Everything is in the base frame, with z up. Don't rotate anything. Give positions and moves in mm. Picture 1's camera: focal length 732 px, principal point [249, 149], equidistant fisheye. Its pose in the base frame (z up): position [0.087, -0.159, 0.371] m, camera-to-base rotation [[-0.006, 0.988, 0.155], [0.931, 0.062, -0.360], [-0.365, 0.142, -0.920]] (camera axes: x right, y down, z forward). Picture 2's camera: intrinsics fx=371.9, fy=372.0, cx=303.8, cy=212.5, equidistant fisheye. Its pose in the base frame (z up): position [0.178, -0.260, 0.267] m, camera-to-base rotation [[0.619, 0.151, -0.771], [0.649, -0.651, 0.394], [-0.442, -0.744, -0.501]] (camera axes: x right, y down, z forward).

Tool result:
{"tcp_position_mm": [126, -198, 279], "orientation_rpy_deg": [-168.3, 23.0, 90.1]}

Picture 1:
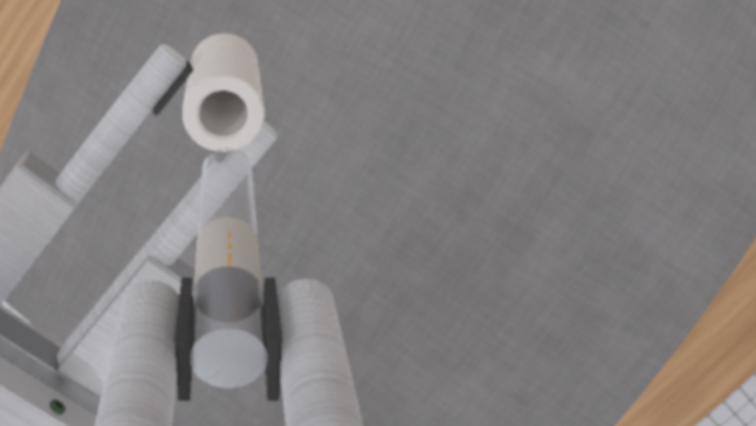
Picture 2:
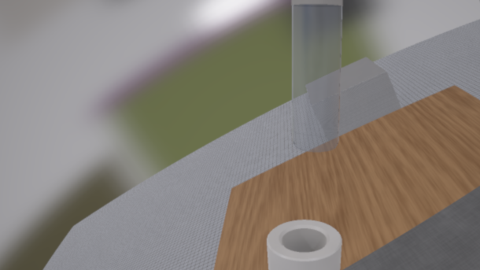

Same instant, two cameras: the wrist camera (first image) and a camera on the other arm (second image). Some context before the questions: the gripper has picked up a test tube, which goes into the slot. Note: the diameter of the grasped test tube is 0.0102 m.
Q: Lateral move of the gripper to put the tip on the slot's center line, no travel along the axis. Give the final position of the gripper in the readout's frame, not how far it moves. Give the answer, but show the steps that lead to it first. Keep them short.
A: Now at [126, -198, 279]
Move by [-3, -1, 1]
x: 126 - 3 = 123
y: -198 - 1 = -199
z: 279 + 1 = 280
Final answer: [123, -199, 280]
